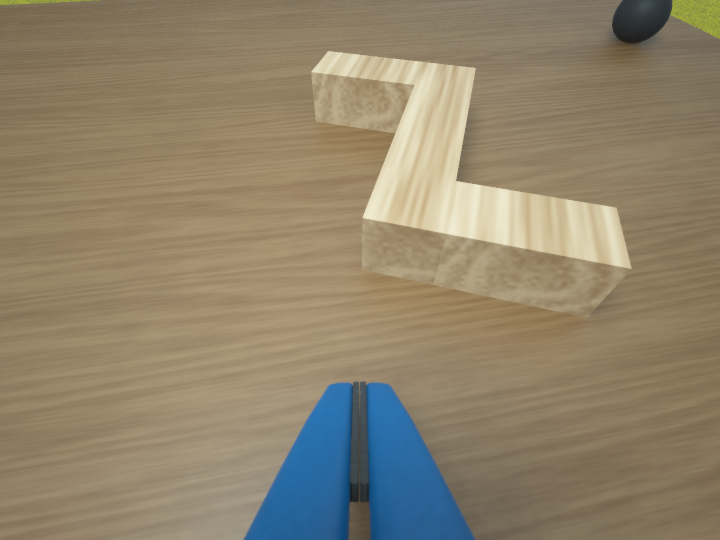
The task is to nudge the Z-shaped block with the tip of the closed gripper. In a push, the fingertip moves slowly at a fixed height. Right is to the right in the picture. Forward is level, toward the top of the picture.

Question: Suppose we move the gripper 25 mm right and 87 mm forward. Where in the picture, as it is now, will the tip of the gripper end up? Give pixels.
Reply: [418, 183]

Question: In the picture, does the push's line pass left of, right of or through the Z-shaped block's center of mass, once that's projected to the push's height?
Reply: Through it

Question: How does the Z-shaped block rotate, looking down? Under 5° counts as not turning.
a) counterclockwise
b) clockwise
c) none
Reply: c
